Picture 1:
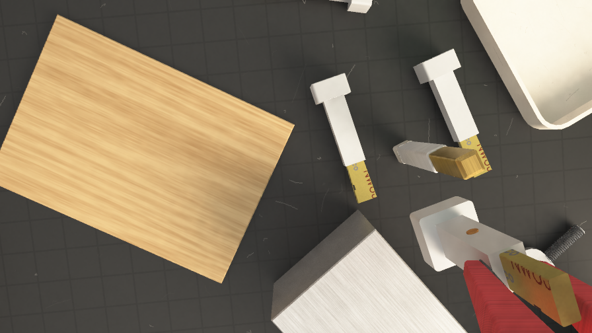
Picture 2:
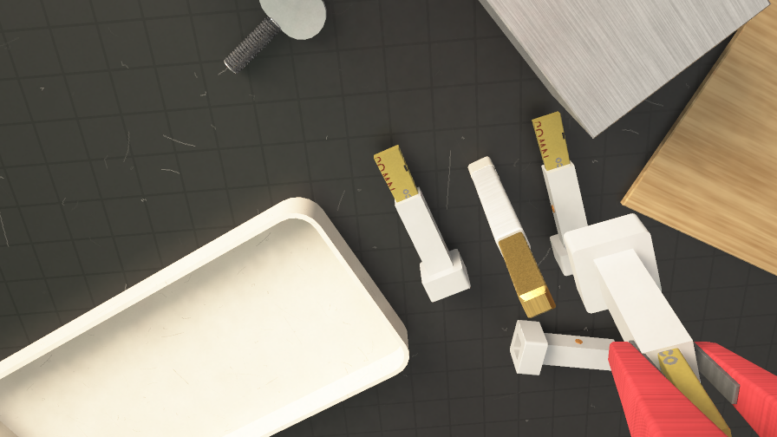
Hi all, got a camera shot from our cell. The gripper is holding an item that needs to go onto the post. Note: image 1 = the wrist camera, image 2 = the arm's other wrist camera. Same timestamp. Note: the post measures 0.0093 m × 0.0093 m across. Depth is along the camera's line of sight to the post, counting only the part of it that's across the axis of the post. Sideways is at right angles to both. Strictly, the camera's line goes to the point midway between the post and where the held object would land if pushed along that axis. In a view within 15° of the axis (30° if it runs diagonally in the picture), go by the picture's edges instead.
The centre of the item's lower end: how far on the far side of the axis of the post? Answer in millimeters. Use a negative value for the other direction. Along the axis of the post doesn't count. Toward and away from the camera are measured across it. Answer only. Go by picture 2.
-13
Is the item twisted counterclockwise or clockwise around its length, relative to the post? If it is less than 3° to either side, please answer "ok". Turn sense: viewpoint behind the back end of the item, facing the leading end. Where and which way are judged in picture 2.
Clockwise
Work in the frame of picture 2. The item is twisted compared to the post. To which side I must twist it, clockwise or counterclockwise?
Counterclockwise
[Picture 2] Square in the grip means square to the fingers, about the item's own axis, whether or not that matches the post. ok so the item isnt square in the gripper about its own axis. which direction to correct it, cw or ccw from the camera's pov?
cw
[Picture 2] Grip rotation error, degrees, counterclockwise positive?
+20°
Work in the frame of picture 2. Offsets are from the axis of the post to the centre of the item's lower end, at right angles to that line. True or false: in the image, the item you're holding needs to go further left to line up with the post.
True
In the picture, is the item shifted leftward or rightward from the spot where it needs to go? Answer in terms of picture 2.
It's shifted rightward.
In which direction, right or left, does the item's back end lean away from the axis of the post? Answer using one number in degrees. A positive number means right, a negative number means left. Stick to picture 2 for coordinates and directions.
-3
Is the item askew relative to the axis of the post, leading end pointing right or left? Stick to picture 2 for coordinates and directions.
Right
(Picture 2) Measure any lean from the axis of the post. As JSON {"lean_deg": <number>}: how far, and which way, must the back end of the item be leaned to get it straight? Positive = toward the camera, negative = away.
{"lean_deg": -2}
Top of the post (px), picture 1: [471, 165]
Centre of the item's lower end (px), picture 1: [441, 229]
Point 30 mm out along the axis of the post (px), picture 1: [505, 171]
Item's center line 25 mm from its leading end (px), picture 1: [470, 245]
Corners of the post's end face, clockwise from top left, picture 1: [459, 161], [475, 152], [483, 168], [467, 177]
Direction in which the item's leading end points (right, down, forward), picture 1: [-0.09, -0.09, 0.99]
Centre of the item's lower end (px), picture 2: [606, 253]
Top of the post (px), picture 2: [538, 304]
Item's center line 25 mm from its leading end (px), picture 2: [633, 302]
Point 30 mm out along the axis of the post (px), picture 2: [564, 368]
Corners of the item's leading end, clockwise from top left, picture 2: [562, 232], [635, 211], [648, 273], [577, 292]
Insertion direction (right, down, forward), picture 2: [-0.03, -0.44, 0.90]
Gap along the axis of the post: 10 mm
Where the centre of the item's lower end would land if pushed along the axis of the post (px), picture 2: [595, 237]
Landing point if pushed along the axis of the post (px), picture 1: [434, 224]
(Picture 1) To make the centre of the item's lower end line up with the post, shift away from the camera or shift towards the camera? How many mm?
4 mm away
